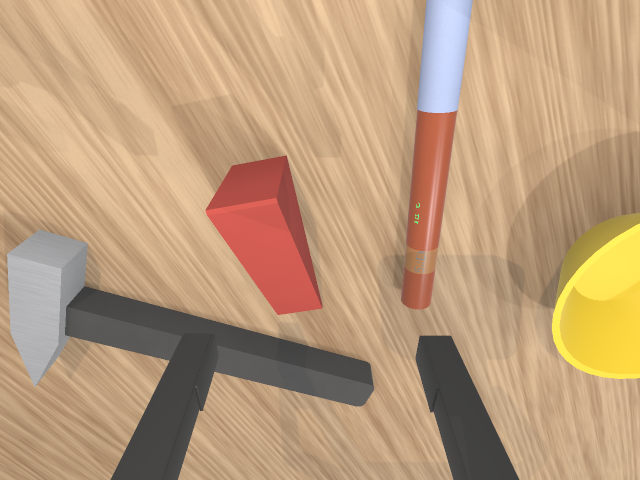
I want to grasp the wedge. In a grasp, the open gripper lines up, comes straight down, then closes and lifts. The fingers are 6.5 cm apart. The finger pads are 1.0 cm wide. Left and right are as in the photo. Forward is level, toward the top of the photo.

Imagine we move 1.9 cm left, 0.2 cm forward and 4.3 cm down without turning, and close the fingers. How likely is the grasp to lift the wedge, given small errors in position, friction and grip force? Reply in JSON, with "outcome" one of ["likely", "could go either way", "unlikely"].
{"outcome": "unlikely"}
